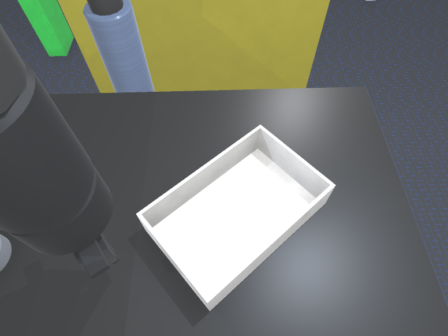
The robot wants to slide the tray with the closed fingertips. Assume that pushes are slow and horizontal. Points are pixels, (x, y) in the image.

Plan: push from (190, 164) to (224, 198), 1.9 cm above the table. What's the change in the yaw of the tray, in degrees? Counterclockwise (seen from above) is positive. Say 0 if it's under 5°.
0
